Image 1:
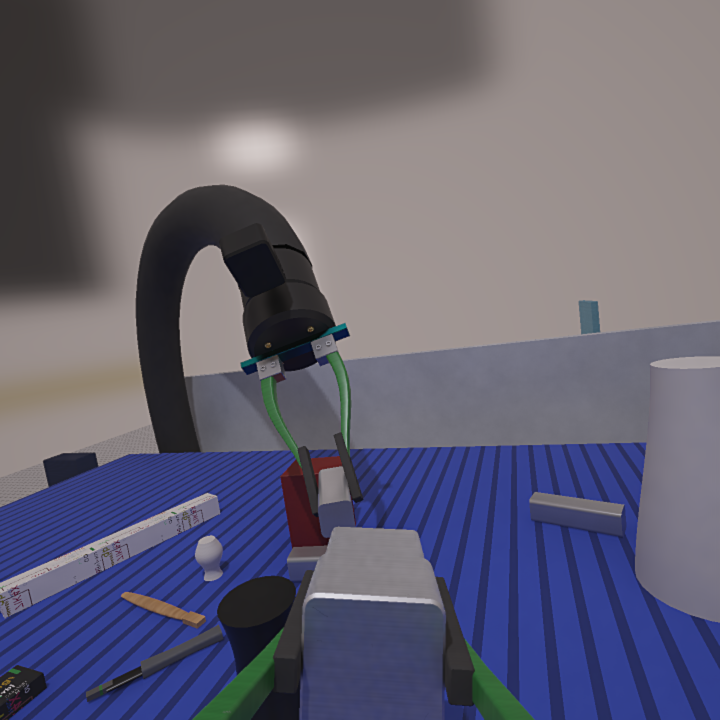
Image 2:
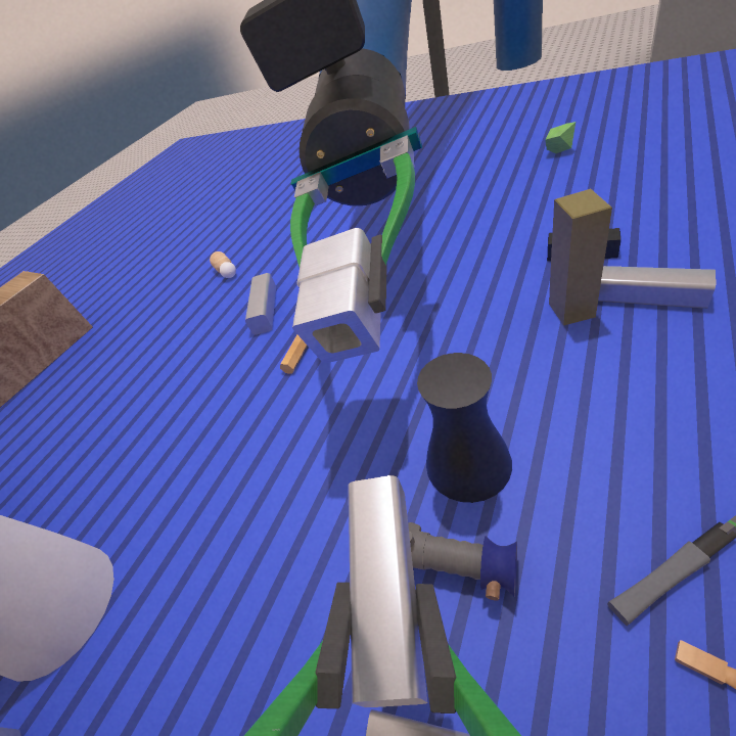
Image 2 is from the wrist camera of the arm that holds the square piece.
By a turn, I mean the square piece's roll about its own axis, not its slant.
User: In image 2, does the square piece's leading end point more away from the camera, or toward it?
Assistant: away
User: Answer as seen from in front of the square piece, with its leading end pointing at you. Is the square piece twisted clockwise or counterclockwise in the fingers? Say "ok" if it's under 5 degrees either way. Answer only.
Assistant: clockwise
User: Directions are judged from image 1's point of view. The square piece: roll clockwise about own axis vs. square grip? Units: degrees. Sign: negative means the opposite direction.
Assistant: 12
